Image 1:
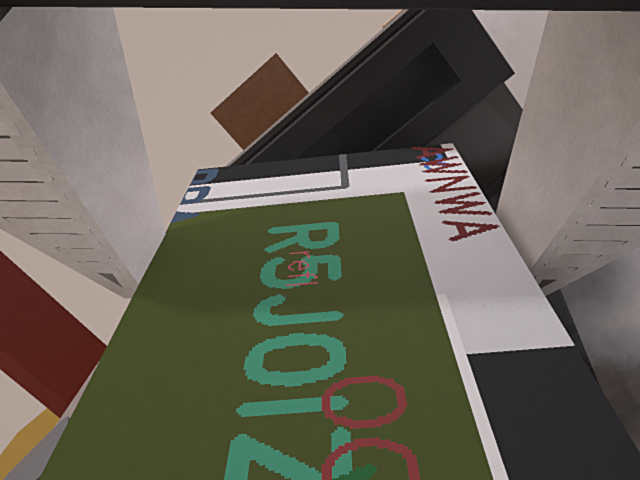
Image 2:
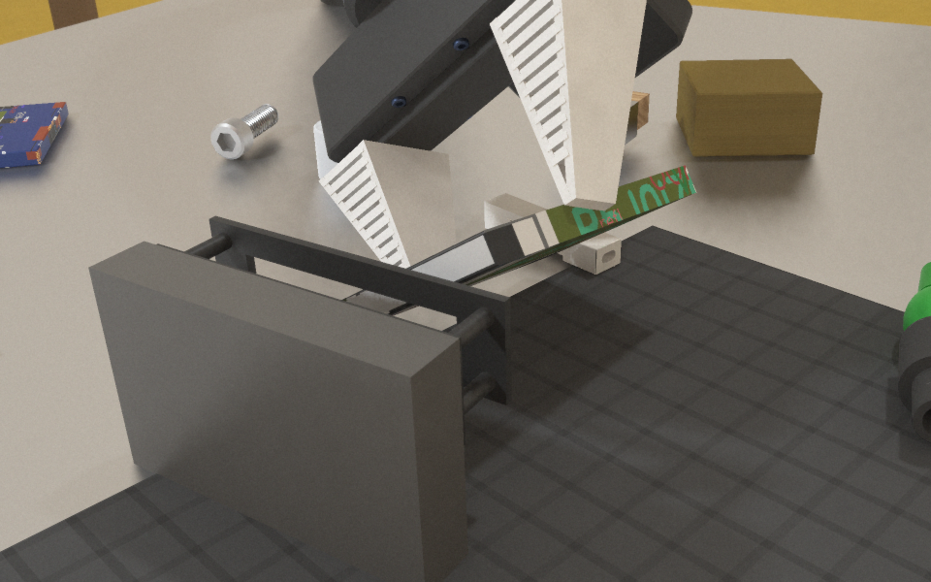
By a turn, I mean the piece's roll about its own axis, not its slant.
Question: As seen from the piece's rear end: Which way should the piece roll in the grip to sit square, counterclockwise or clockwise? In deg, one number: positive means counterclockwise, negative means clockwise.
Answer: -7
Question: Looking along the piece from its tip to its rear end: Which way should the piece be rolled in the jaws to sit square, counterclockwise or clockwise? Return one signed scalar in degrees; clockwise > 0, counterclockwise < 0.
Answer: -7
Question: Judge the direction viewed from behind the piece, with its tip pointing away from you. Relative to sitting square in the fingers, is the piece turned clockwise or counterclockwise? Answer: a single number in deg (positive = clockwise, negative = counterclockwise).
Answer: -7
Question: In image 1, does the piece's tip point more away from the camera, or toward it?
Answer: away
